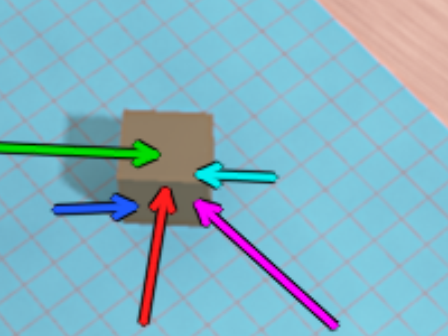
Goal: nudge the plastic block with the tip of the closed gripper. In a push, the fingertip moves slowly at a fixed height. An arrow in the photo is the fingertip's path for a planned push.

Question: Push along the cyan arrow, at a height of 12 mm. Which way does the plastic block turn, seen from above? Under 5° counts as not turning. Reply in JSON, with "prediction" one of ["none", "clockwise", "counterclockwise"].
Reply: {"prediction": "none"}
